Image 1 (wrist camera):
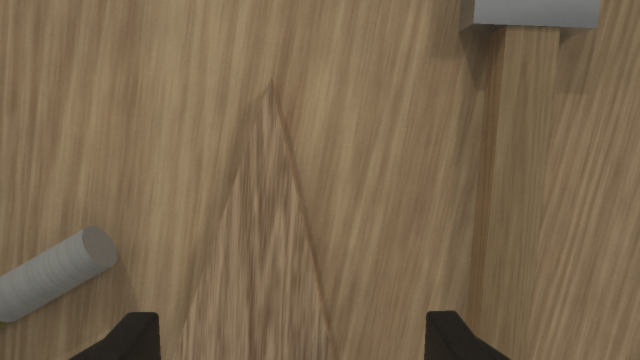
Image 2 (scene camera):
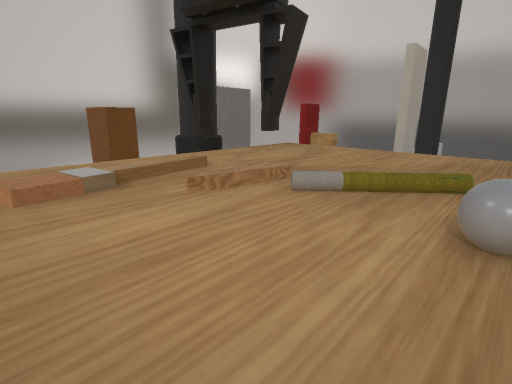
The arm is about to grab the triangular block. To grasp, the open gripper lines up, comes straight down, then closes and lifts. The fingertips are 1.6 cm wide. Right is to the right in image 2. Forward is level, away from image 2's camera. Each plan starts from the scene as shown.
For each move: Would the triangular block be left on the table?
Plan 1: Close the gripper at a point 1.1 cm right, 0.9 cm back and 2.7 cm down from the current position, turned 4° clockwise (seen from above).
Yes
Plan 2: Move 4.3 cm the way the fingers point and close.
Yes
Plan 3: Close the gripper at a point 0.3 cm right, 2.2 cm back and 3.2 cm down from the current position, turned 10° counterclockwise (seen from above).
Yes
